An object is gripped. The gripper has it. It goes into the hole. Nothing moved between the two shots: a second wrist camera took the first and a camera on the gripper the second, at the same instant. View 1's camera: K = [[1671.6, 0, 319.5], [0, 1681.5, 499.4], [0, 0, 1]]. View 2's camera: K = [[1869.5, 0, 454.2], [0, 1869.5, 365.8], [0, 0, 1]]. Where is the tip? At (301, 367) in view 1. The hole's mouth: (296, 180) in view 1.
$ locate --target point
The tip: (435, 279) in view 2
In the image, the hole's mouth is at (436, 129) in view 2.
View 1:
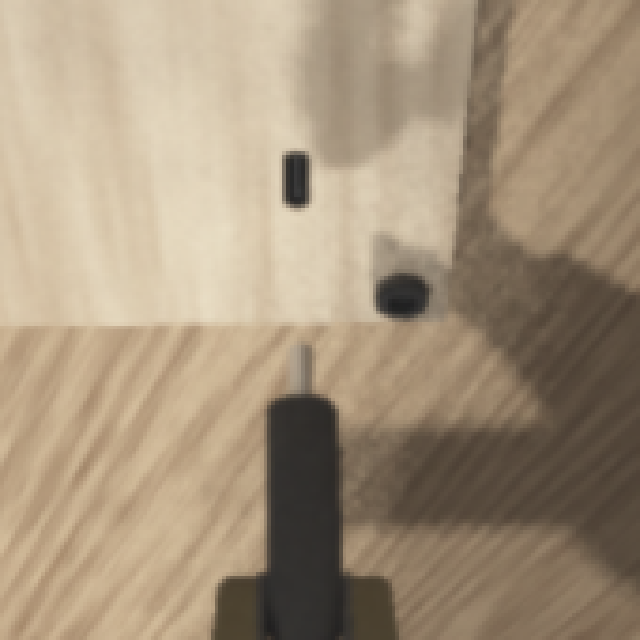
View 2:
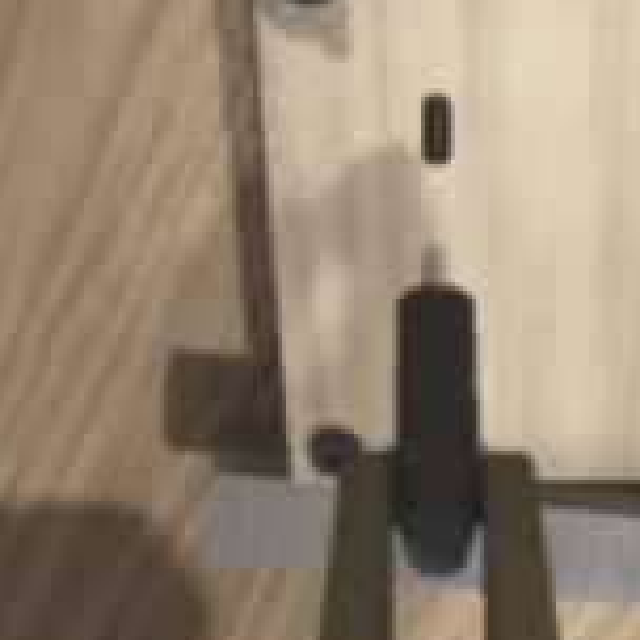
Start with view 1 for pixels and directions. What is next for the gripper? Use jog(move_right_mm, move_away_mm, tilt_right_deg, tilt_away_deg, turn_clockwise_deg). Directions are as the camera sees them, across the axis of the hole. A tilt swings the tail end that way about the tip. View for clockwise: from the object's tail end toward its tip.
jog(-0.3, 0.0, 0, 0, 0)
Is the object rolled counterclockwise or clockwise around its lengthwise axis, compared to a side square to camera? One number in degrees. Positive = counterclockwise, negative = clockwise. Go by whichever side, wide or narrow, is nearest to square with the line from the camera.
0
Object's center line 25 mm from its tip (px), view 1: (304, 586)
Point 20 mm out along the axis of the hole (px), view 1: (298, 326)
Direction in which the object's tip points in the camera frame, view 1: [-0.02, -0.83, 0.55]
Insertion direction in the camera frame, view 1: [-0.01, -0.84, 0.55]
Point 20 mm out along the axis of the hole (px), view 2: (438, 246)
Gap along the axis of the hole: 25.1 mm
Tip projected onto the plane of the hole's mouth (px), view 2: (433, 130)
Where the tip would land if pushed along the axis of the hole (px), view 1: (299, 180)
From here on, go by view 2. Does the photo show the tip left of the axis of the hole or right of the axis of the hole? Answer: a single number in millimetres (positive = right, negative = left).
-0.3
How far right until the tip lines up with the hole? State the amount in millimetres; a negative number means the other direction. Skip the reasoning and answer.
+0.3
